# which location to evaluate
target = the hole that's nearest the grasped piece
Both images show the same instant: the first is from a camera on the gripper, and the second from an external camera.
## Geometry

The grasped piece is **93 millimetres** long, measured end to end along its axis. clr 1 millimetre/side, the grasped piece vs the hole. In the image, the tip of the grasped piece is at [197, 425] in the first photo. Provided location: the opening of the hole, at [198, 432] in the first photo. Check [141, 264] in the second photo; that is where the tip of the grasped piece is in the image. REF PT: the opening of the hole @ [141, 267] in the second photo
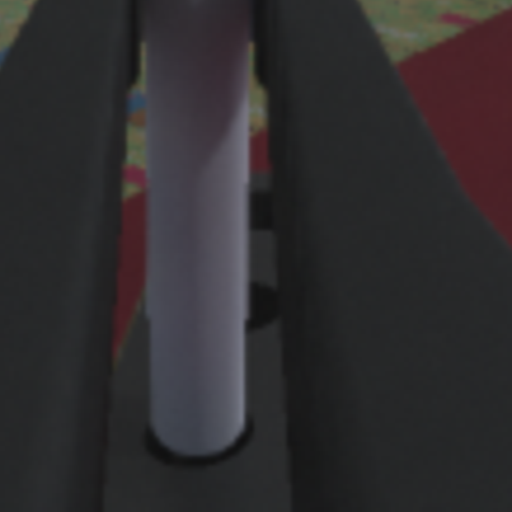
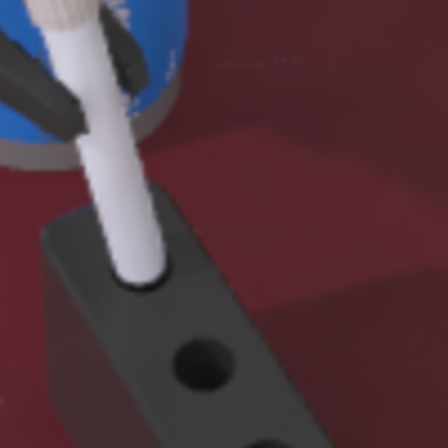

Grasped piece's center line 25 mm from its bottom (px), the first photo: [197, 241]
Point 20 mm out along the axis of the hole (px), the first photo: [176, 275]
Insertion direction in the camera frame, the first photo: [0.12, 0.94, 0.32]
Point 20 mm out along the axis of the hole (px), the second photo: [141, 207]
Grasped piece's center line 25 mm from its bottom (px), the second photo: [118, 187]
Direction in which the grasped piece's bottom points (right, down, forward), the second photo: [0.16, 0.68, 0.72]
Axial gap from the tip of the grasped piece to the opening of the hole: 0.9 mm
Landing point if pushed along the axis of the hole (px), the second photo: [141, 266]
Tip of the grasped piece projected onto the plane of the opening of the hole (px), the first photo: [198, 432]
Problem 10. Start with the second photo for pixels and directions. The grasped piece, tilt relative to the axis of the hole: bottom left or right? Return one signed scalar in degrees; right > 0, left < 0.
10
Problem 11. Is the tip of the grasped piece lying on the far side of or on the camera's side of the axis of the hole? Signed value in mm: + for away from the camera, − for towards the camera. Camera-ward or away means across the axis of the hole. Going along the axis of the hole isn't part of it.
0.0
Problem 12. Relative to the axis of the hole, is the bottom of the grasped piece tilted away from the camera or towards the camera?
Towards
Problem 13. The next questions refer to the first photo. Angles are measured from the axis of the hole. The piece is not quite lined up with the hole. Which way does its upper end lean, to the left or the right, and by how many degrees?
To the right, 6°
